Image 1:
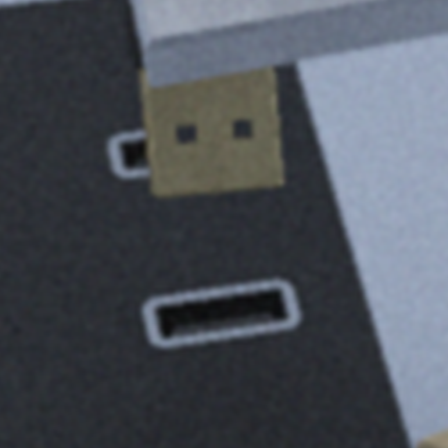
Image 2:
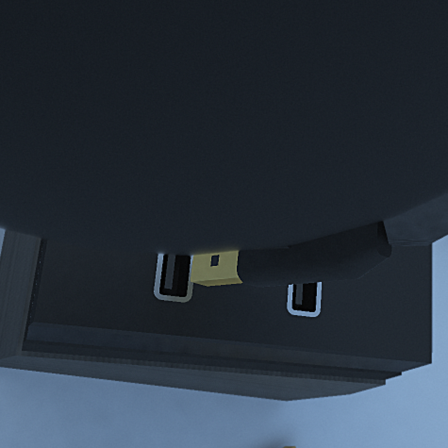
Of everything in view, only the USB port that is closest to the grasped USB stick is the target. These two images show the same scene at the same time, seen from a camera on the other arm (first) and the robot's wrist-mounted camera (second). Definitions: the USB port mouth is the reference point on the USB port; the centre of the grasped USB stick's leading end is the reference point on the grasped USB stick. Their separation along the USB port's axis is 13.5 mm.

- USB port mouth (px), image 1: (221, 313)
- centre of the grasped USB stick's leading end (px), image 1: (216, 190)
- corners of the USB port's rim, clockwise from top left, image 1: (152, 305), (281, 286), (291, 321), (160, 340)
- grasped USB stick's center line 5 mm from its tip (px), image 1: (212, 137)
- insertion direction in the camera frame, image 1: [-0.04, 0.72, 0.69]
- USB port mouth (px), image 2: (176, 264)
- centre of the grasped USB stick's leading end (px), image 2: (202, 251)
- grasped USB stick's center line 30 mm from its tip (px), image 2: (337, 235)
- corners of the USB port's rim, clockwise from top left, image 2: (166, 230), (193, 234), (186, 297), (158, 294)
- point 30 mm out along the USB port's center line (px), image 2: (212, 219)
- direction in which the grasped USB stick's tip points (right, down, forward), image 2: [-0.85, 0.11, 0.51]
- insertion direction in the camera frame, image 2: [-0.44, 0.29, 0.85]
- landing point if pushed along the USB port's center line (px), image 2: (186, 269)
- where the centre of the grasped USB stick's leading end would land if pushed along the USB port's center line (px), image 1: (226, 298)
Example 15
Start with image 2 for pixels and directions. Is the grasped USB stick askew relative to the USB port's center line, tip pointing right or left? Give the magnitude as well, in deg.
left, 33 degrees
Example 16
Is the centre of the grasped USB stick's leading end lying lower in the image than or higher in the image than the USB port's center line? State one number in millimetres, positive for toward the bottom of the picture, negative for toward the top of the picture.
+1
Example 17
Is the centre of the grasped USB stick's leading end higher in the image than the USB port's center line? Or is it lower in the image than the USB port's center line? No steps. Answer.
lower
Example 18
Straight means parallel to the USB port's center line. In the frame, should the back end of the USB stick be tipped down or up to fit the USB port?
up
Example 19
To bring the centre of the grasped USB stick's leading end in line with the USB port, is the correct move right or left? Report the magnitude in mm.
left, 2 mm
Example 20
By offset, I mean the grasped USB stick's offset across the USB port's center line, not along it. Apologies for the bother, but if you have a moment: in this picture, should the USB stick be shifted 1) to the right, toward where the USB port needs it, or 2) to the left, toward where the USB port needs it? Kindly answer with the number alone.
2
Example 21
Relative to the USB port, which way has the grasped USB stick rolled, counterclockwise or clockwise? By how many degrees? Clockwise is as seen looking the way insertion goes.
counterclockwise, 1 degree
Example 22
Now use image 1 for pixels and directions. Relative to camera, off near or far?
Far
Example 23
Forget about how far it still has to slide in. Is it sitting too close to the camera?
No
